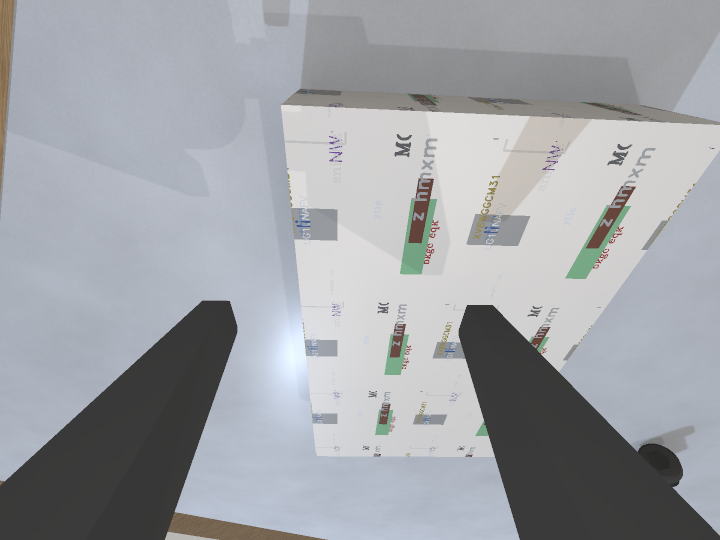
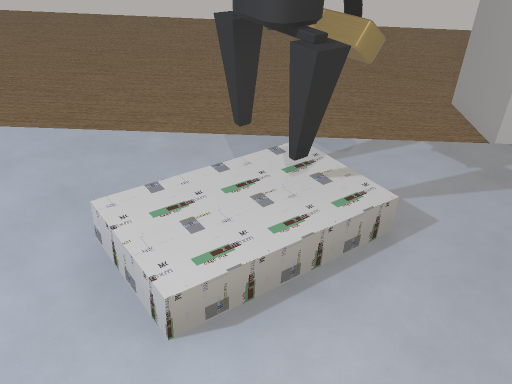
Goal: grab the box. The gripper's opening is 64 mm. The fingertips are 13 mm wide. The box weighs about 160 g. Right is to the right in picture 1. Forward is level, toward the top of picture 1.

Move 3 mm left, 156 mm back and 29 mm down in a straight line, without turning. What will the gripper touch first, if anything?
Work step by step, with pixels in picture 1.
Path of the gripper's tip: (349, 316) to (350, 451)
Height above the table: 50 mm to 21 mm
After 103 mm, a finger hits the box at (411, 422).
Answer: The box
